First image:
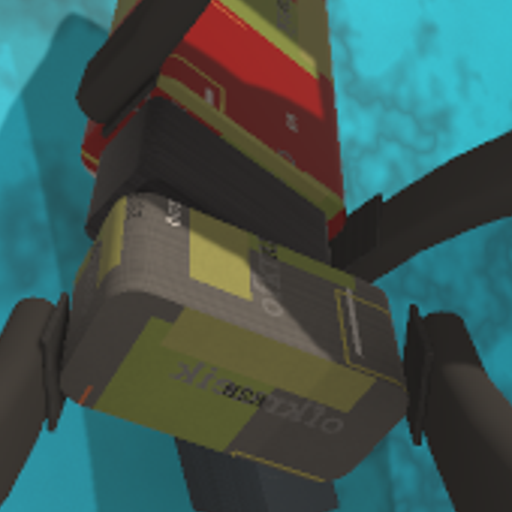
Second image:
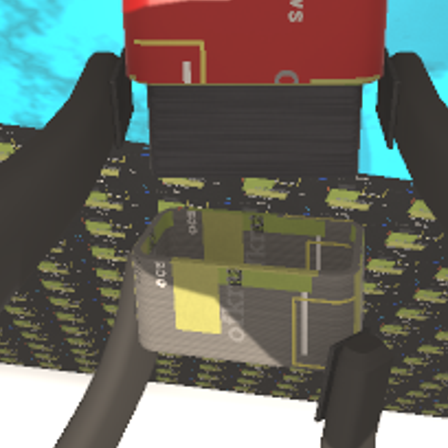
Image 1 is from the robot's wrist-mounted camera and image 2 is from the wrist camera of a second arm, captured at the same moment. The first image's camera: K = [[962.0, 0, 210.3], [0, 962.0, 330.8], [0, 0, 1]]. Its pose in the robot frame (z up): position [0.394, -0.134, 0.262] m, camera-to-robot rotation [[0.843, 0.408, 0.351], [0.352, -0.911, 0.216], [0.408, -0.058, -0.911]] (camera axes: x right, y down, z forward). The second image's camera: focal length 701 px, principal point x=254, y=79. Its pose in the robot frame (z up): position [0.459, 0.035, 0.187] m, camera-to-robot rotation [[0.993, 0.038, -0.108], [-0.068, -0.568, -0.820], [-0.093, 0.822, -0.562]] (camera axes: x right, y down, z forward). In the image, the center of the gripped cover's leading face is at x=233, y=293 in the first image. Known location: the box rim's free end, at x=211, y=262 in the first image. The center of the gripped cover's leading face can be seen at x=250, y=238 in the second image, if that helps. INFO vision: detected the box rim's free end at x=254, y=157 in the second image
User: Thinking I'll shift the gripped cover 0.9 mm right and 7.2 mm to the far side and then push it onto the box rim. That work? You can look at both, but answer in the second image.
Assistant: No. Tilt the gripped cover's rear end 2.7° to the far side, pivoting on its leading end. Twist it 11.7° clockwise, as seen from its rear end. Then make that move, and guide it straight on.
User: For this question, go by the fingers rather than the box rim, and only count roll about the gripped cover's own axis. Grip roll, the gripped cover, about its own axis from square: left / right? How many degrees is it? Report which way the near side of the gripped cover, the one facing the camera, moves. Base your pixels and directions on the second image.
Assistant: Right, 27.0°
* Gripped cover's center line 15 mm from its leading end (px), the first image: x=236, y=366
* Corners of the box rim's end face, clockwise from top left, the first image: x=144, y=159, x=338, y=291, x=267, y=348, x=78, y=231
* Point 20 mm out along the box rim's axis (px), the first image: x=205, y=350
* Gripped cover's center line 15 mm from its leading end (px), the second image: x=252, y=303
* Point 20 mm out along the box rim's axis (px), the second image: x=254, y=243
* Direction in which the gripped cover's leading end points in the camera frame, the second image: [-0.02, -0.96, -0.29]
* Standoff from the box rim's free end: 14.2 mm
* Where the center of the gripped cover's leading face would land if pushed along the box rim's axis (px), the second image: x=250, y=173
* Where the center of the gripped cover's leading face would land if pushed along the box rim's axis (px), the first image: x=235, y=233
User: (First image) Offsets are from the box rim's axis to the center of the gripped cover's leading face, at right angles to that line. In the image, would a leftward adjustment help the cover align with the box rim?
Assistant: Yes
